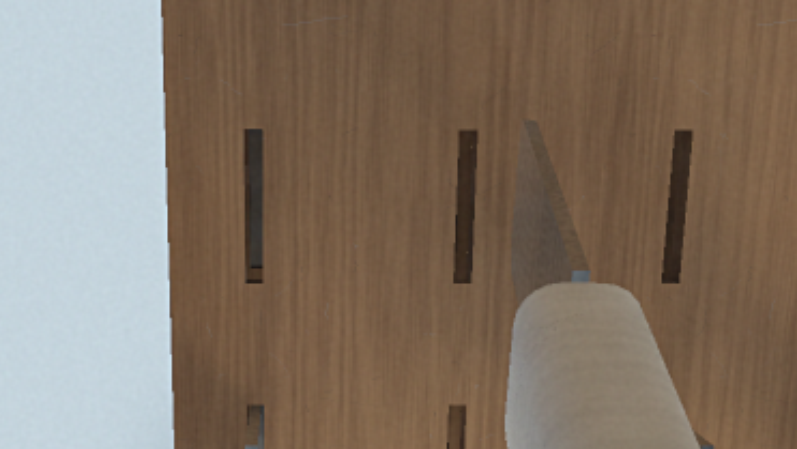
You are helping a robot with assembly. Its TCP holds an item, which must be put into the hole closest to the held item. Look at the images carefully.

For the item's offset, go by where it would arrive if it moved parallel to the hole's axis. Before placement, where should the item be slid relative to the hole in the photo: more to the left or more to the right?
It should be slid more to the left.

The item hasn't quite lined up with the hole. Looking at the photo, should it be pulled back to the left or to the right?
It should be pulled back to the left.

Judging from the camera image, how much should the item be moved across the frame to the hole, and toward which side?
7 mm toward the left

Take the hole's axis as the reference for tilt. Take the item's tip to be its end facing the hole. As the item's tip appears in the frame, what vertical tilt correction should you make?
Tip tilted down

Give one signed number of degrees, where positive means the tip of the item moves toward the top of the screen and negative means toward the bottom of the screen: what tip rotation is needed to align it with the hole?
-14.1

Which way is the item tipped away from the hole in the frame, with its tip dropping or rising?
rising

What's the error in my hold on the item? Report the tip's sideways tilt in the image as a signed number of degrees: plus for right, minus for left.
3.4°

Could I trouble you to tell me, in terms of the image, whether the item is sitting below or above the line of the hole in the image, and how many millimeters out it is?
Above, 4 mm
